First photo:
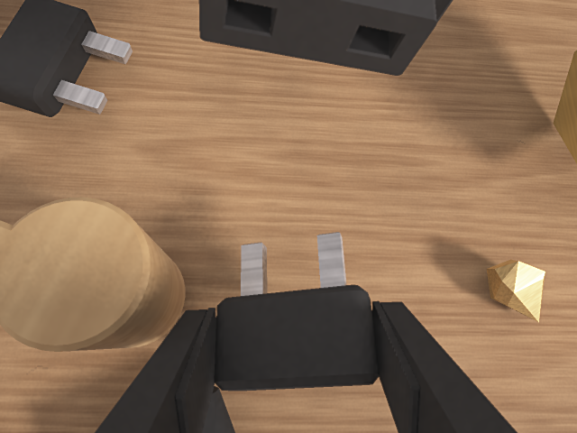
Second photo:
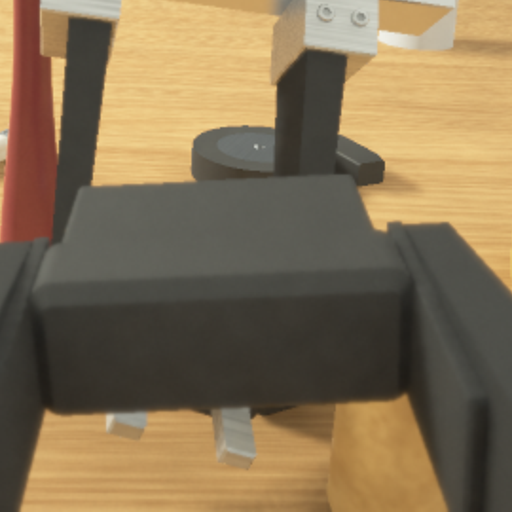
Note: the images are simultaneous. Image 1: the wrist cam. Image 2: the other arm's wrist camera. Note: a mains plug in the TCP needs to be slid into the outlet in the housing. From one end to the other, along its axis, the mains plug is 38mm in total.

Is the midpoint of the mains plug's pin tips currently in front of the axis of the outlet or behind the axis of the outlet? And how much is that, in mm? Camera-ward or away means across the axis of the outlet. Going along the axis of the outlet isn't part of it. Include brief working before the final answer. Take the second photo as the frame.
The second photo: leading end at [182, 446], outlet at [217, 225]
The first photo: leading end at [291, 240], outlet at [313, 31]
Let g be the gap along the axis, d the offset away from the second photo's camera, and s the offset to the right in the second photo
s ≈ -5.5 mm
In the second photo it looks -39.2 mm out along the axis: 0.46 g - 0.89 d - 0.04 s = -39.2
In the first photo it looks 53.5 mm out along the axis: 0.71 g + 0.69 d - 0.12 s = 53.5
Solving: g = 20.9 mm, d = 55.1 mm
Final answer: behind, 55.1 mm
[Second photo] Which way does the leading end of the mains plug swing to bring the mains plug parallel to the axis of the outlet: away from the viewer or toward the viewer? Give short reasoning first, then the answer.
Leading end at [182, 446]
10 mm back along its center line: [179, 404]
If it were straight, that would be at [183, 409]
The difference has a component of 4.6 px toward the viewer
At about 4.36 px/mm, that's 4.6 / 4.36 = 1.1 mm
Its tail end leans asin(1.1 / 10) = 6° that way, so its leading end points away from the viewer
Final answer: toward
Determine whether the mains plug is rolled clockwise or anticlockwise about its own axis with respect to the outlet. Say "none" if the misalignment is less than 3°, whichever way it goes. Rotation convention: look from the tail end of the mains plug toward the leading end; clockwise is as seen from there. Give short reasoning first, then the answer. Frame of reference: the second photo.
Across its leading end, its midline runs from [110, 426] to [252, 464]
Matched to the outlet, that would run from [104, 453] to [259, 438]
So it's rolled about 26° anticlockwise
Final answer: anticlockwise
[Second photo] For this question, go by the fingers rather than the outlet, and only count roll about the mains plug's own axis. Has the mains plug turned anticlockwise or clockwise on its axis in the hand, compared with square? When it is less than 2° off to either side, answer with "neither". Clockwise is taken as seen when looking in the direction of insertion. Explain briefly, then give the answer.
Across its leading end, its midline runs from [110, 426] to [252, 464]
Square in the fingers, that would run from [105, 440] to [258, 451]
So it's rolled about 14° anticlockwise
Final answer: anticlockwise
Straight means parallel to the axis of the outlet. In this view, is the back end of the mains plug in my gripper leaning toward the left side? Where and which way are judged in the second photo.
Yes
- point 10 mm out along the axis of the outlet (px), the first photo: [311, 79]
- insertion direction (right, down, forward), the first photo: [0.05, -0.94, 0.33]
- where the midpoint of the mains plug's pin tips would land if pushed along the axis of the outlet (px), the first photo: [294, 173]
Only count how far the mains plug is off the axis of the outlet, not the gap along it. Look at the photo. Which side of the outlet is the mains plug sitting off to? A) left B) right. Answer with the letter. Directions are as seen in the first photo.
A
